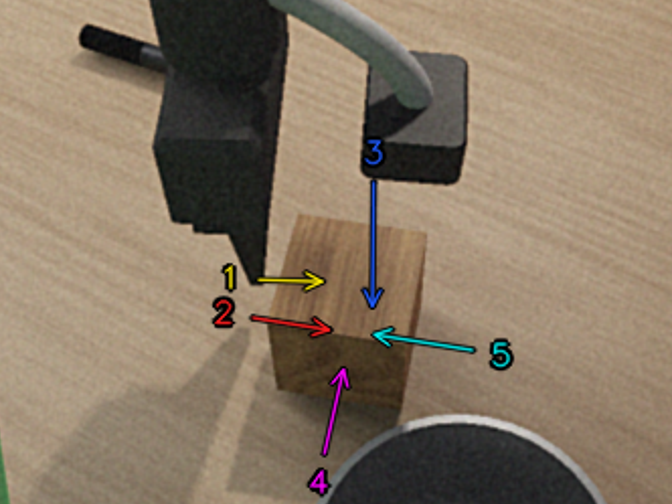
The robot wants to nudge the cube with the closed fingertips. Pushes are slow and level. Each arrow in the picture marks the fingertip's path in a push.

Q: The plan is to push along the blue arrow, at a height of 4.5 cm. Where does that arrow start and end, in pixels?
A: From (373, 182) to (372, 306)

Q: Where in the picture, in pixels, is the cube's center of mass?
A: (350, 312)

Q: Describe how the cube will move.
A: It slides, and turns clockwise by about 15° (seen from above).
